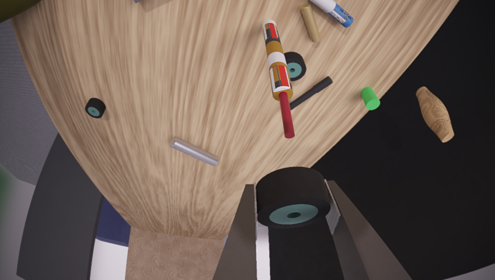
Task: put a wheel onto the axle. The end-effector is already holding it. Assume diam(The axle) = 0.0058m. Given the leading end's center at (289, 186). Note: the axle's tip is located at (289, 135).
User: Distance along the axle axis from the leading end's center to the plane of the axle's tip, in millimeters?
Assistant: 31 mm

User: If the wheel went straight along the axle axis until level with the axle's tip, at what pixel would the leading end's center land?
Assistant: (283, 132)

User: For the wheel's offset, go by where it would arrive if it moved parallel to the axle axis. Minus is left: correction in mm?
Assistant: 3 mm

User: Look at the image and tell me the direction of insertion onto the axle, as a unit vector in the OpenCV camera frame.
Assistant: [-0.01, -0.82, 0.58]

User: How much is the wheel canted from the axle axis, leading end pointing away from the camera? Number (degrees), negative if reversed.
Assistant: +8

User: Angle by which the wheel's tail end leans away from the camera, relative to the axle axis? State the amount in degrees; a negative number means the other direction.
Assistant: -8

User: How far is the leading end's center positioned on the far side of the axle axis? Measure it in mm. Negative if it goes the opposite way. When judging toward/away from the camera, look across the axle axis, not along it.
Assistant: -4

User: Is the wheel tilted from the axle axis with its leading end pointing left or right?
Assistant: Left

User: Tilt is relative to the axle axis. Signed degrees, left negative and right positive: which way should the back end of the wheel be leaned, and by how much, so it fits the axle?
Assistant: -2°

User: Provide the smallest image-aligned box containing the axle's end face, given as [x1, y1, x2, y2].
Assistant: [284, 132, 294, 138]

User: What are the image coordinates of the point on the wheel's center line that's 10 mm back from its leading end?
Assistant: (292, 205)
